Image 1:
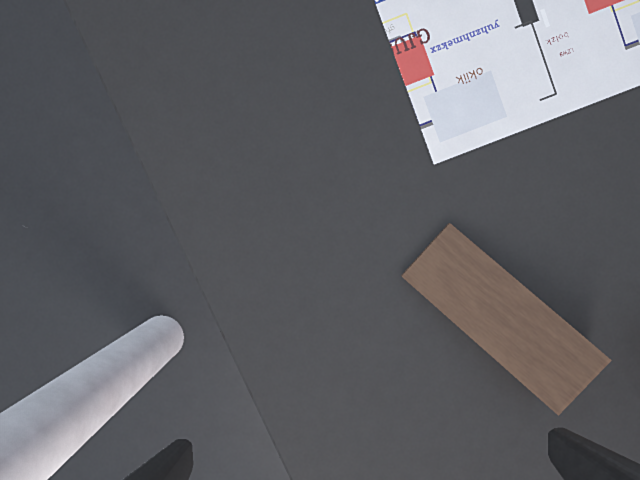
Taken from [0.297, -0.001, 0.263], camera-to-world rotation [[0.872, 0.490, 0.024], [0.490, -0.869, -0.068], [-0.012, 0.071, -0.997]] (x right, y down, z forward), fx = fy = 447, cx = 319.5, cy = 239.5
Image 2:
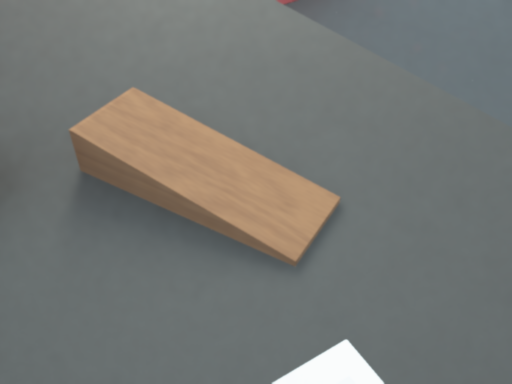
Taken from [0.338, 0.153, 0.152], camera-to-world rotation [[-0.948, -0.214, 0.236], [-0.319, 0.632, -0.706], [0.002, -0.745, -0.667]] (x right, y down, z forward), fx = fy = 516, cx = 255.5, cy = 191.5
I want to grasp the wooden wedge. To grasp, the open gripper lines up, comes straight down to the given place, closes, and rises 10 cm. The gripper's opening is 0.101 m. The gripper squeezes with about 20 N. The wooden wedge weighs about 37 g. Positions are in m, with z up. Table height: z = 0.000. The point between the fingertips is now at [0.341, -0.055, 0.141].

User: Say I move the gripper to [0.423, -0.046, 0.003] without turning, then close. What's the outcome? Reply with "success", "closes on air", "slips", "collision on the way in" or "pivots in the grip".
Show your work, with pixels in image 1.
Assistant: Open fingertips: [387, 380] and [557, 375]
Their height above the table: 0.003 m
Way in: a finger hits the wooden wedge at [576, 395].
Answer: collision on the way in
